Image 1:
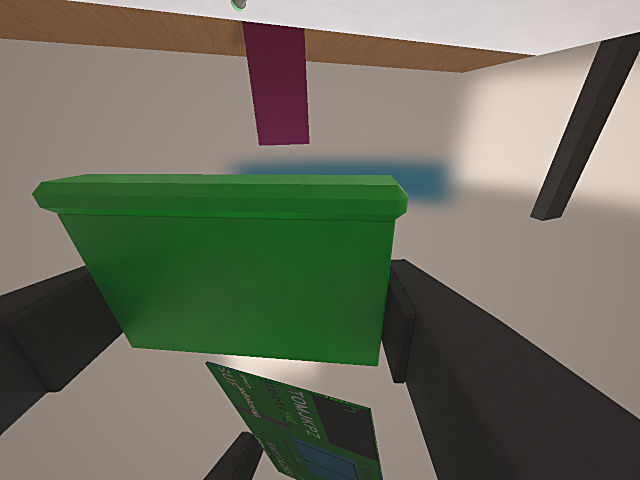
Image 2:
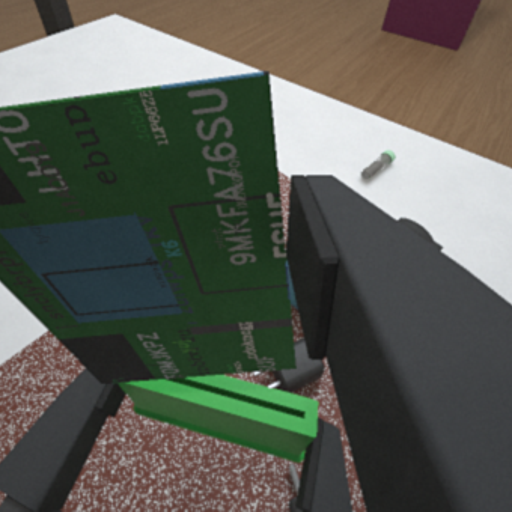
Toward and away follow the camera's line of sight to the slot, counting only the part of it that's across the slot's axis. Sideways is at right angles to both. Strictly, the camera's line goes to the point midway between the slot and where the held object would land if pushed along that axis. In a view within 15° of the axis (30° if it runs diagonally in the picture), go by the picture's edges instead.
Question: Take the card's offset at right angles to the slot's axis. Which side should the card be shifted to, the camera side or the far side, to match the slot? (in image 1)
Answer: The far side, 2.6 mm.
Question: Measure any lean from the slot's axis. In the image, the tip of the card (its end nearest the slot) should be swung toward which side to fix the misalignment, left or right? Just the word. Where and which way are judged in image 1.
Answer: right
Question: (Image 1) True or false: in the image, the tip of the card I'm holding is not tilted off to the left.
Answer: False
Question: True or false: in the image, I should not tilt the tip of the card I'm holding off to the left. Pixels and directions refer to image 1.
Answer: True
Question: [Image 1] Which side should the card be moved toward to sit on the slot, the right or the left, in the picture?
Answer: left
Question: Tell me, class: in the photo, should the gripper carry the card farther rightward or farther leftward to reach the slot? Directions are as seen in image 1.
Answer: It should carry it farther leftward.
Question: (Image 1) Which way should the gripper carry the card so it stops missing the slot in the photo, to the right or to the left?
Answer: It should carry it to the left.
